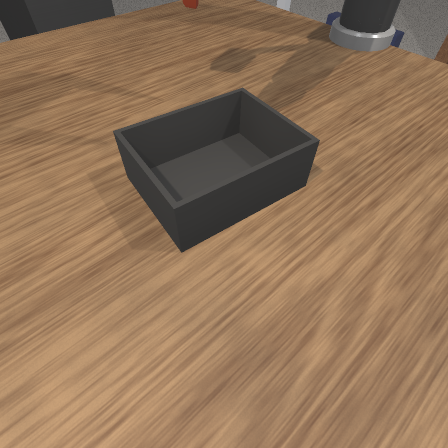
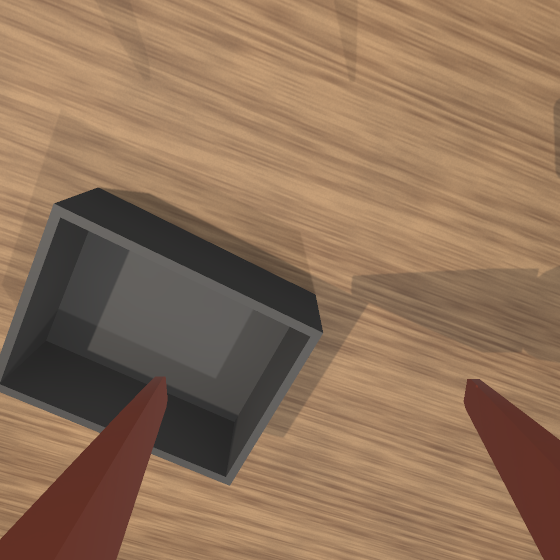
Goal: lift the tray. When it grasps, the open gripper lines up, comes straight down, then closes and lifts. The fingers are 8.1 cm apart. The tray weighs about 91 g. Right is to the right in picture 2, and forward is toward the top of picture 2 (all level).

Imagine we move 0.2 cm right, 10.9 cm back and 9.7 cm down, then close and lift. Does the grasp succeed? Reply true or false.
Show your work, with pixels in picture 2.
Open fingertips: (229, 461) and (375, 462)
Their height above the table: 1.6 cm
Way in: clear.
Between the pads: nothing. They close 0.7 cm to the side of it.
Answer: false

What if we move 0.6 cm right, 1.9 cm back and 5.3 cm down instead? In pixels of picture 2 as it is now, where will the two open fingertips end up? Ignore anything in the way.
(217, 354) and (422, 355)

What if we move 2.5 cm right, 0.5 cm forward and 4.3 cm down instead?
(264, 308) and (492, 309)

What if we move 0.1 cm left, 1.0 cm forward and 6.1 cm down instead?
(200, 278) and (407, 280)

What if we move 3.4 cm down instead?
(190, 332) and (427, 334)
